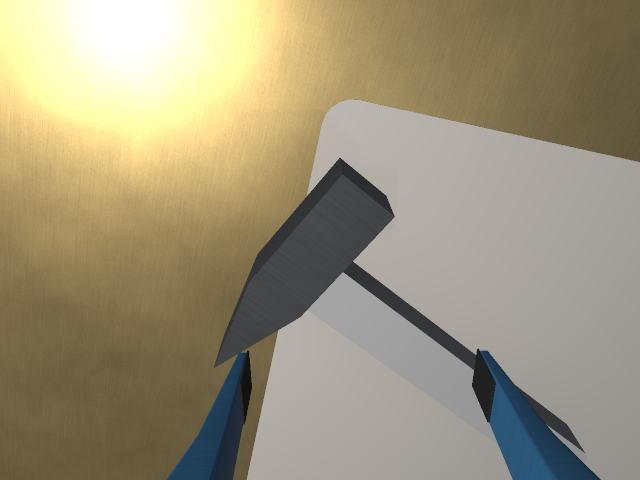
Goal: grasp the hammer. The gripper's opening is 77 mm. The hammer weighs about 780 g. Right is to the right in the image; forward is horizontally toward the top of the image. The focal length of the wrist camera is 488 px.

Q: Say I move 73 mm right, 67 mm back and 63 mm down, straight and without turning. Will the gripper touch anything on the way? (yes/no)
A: no

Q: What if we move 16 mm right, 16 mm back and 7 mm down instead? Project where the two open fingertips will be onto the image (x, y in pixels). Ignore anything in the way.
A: (298, 391) and (505, 390)

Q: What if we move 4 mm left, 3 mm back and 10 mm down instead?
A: (244, 359) and (454, 357)

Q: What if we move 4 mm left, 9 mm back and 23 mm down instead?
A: (250, 351) and (445, 350)

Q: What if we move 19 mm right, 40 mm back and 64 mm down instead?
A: (310, 352) and (465, 351)

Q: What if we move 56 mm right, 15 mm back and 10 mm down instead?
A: (406, 384) and (612, 382)

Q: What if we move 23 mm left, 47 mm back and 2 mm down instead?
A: (198, 465) and (397, 464)

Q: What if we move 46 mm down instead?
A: (264, 301) and (443, 299)

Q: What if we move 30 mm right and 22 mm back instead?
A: (335, 418) and (548, 416)
